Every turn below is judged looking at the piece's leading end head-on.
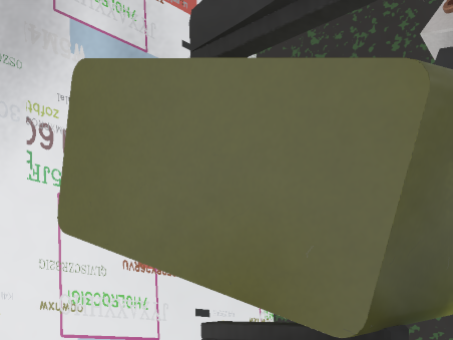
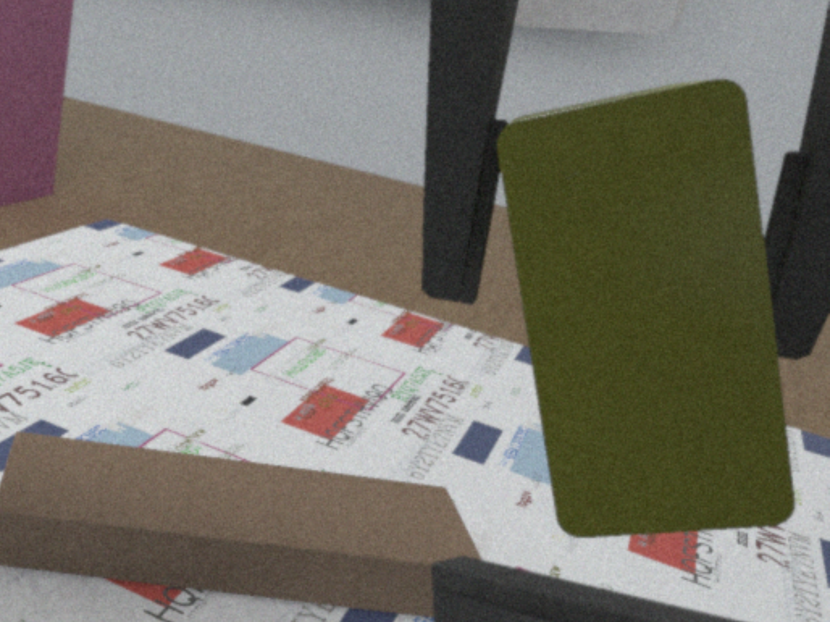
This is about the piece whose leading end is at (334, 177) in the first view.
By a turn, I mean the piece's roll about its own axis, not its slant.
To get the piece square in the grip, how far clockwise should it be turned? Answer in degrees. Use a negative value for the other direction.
19
